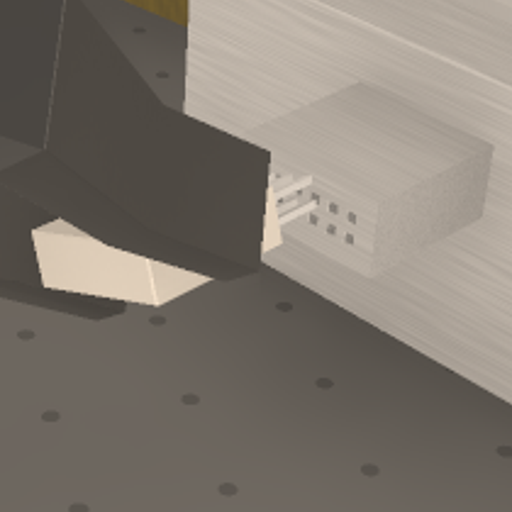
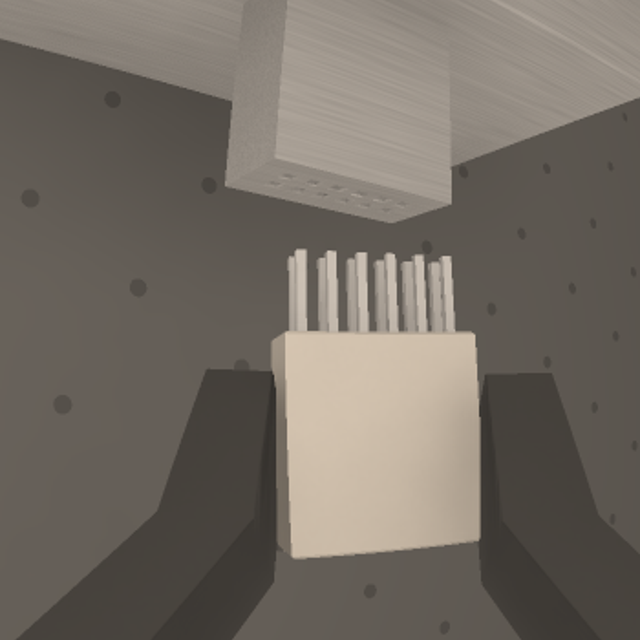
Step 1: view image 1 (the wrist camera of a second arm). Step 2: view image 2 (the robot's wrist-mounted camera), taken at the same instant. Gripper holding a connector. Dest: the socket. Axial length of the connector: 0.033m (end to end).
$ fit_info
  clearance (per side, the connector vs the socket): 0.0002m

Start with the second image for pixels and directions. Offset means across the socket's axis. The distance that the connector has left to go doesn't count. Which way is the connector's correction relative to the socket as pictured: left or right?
Left
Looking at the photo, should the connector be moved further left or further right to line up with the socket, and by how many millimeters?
Further left, 4 mm
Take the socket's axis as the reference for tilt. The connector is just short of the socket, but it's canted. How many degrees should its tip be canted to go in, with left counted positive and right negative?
-3°
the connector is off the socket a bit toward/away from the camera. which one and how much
toward, 5 mm
